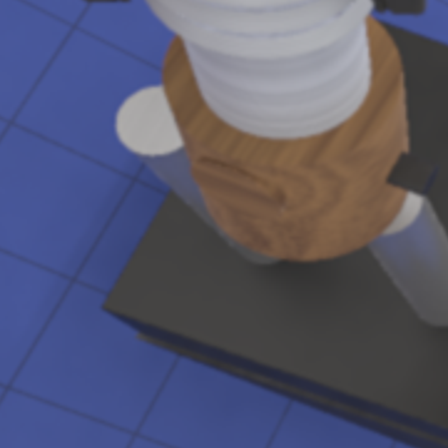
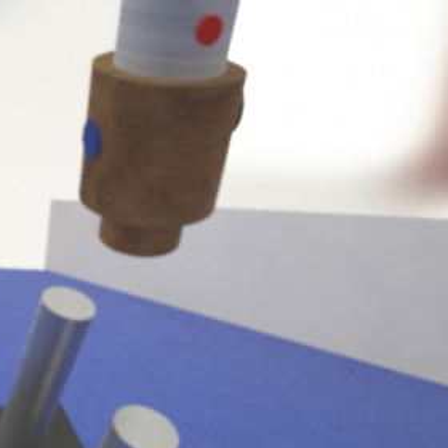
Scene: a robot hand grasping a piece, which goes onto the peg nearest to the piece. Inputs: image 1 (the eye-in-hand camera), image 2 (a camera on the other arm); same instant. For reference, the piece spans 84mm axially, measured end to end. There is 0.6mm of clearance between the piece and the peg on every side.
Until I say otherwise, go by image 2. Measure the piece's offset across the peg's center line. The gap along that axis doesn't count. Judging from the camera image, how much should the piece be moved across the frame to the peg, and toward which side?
10.5 mm toward the left
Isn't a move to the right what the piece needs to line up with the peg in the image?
No
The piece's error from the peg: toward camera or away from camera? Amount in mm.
Away from camera, 5.1 mm.
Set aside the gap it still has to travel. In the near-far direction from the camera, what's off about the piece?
It's too far from the camera.
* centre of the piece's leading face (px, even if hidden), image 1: (315, 207)
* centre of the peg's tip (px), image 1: (382, 199)
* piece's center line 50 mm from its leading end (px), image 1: (275, 26)
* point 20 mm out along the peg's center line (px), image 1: (356, 157)
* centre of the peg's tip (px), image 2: (68, 302)
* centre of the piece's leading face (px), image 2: (138, 238)
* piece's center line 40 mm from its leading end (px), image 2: (169, 62)
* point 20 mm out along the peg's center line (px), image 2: (93, 236)
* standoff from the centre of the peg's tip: 21.2 mm
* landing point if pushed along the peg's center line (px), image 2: (109, 307)
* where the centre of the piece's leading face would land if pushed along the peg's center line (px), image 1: (347, 248)
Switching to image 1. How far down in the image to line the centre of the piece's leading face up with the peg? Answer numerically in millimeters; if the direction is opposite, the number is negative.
-10.4
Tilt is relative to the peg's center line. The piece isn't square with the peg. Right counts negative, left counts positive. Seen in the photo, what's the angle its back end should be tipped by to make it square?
8°
